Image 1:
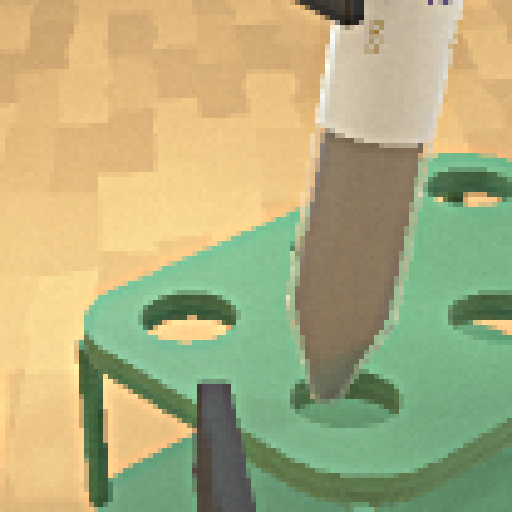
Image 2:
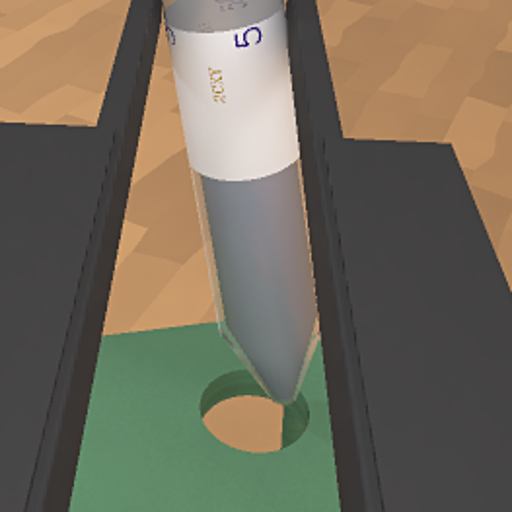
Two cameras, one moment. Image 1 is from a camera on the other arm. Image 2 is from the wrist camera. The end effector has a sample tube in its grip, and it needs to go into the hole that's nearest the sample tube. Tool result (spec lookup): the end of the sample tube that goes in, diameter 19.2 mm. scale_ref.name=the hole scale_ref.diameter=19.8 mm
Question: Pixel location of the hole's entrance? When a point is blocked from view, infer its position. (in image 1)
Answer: [345, 398]
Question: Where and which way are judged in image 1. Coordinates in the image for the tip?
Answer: [324, 399]
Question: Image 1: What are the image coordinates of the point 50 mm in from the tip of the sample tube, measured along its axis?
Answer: [374, 131]
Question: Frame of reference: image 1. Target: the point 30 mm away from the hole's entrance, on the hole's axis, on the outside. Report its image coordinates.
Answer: [349, 250]
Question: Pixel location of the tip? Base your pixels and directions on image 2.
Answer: [283, 395]
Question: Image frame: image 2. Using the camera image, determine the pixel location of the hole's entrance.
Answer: [254, 408]
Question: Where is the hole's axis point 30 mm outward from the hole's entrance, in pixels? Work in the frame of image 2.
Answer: [262, 268]
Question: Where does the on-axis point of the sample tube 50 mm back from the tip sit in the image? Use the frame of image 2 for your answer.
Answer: [246, 154]
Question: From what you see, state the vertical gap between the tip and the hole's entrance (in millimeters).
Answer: 2.2 mm
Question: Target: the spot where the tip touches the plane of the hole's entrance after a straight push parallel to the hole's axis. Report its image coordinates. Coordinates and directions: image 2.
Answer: [283, 405]
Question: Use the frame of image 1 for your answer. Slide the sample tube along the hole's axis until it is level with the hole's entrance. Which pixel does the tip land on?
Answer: [324, 409]
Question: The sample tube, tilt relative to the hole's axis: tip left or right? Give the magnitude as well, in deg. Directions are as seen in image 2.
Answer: Right, 10°
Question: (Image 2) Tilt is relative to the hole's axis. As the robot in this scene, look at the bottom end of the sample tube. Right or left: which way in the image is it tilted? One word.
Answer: right
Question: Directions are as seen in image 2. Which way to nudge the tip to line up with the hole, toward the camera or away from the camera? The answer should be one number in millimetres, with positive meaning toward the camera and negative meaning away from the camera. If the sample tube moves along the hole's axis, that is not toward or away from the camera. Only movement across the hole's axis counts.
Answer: 1.7
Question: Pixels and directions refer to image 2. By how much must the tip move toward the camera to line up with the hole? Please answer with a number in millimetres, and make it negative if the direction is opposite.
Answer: 1.7
